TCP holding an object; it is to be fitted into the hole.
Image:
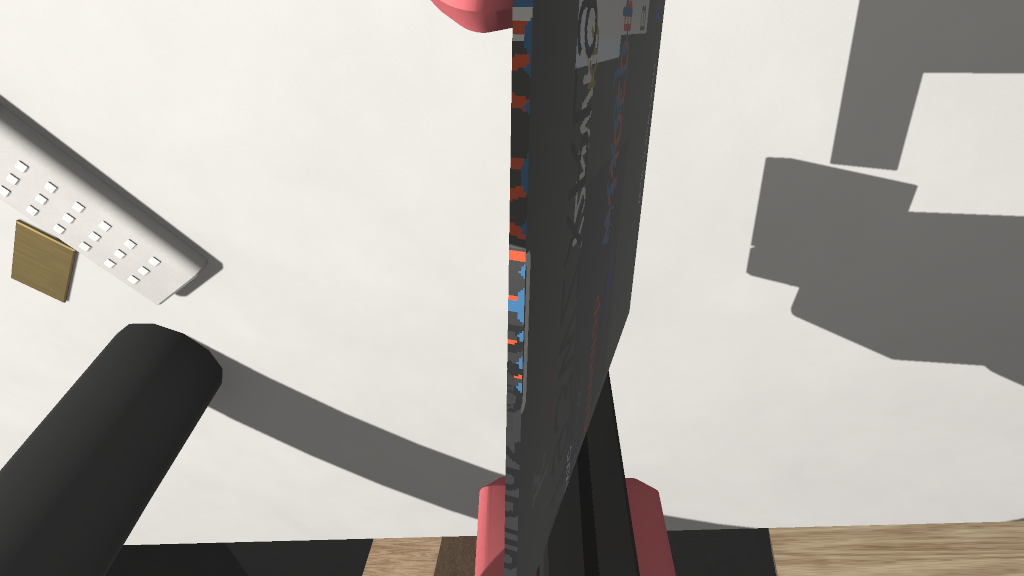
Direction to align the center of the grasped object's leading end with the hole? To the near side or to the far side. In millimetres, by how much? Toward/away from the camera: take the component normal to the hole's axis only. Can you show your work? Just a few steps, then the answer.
Leading end at (588, 414), hole at (577, 382)
Gap along the axis ≈ 2.6 mm
Pushed straight in, it lands at (586, 432)
Its miss has a component of 47.7 px to the near side
Scale that way ≈ 5.54 px/mm
Offset = 47.7 / 5.54 = 8.6 mm
Answer: far side, 8.6 mm
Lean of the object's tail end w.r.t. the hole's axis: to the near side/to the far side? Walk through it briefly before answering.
Leading end at (588, 414)
30 mm back along its center line: (612, 146)
If it were straight, that would be at (616, 154)
The difference has a component of 9.4 px to the far side
At about 3.28 px/mm, that's 9.4 / 3.28 = 2.9 mm
Its tail end leans asin(2.9 / 30) = 6° that way, so its leading end points to the near side
Answer: far side
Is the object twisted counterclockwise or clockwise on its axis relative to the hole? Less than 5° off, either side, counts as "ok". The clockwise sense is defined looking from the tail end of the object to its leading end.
clockwise
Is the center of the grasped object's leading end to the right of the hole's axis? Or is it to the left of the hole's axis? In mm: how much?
right, 1.7 mm
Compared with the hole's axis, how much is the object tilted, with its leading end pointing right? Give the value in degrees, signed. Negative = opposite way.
1
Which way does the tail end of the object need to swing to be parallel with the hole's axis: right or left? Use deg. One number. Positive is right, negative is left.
1
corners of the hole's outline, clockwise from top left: (565, 281), (574, 281), (600, 574), (584, 573)
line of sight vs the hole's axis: 51°
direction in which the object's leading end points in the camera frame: [-0.02, 0.91, 0.42]
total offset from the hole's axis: 8.8 mm
